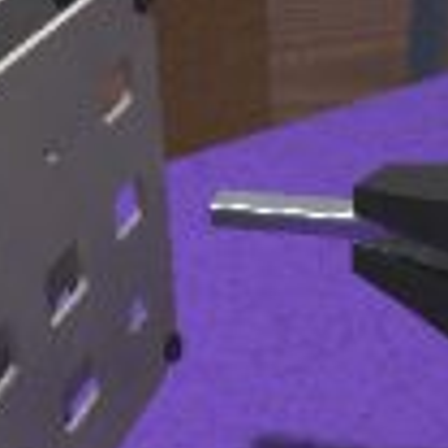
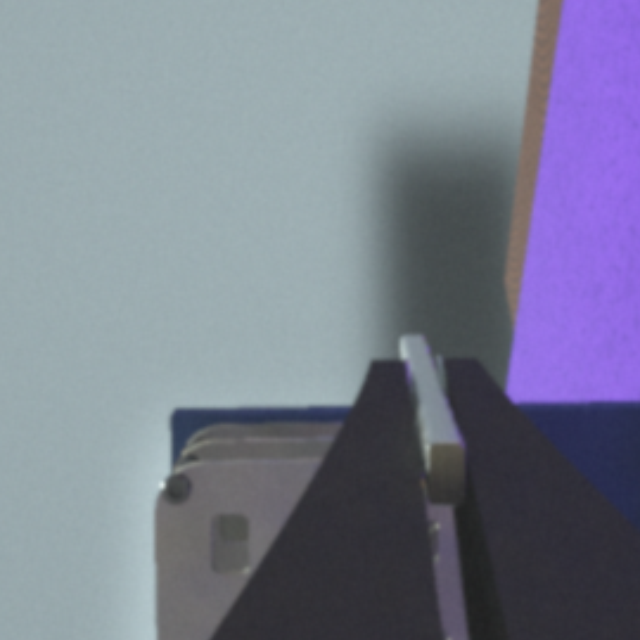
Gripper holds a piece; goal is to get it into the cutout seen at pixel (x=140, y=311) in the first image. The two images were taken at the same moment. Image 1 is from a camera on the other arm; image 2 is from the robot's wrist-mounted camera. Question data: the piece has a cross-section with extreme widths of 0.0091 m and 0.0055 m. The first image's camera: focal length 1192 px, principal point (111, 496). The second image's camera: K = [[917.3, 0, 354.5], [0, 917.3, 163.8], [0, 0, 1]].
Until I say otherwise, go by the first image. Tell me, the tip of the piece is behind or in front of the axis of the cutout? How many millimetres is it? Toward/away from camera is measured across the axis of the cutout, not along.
36.9 mm behind

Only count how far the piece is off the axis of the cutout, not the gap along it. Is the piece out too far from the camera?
Yes
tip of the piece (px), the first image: (216, 208)
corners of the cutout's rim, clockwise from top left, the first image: (148, 285), (150, 313), (133, 338), (130, 310)
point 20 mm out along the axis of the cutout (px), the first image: (235, 323)
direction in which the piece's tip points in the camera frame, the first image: [-0.92, -0.17, 0.36]
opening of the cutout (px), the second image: (425, 541)
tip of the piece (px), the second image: (413, 355)
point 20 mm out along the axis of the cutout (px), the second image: (432, 580)
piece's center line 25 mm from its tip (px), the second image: (420, 381)
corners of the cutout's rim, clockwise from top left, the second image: (411, 519), (438, 519), (439, 562), (411, 562)
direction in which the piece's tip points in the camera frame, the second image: [0.00, 0.00, 1.00]
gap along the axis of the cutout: 1.4 mm
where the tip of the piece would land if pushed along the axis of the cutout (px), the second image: (412, 353)
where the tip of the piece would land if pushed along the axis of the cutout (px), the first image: (210, 207)

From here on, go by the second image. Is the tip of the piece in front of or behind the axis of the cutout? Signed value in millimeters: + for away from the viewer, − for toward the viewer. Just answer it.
-43.0

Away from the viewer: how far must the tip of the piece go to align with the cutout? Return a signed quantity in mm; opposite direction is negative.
43.0
